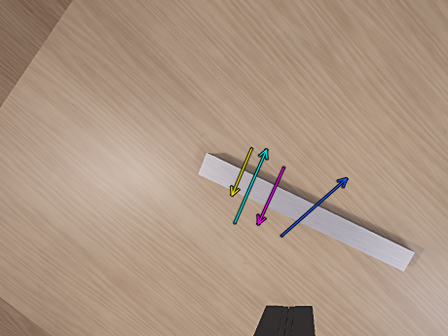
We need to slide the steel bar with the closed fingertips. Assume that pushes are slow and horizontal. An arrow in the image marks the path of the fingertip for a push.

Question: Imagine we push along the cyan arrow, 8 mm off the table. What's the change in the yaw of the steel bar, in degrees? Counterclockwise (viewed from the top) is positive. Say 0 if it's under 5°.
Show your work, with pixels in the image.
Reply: The push goes from (234, 223) to (266, 150).
In the image, it goes mostly up.
The center of mass is at (309, 213).
The push's line passes left of the center of mass.
Pushing up, left of the center of mass, turns it clockwise.
Answer: -27
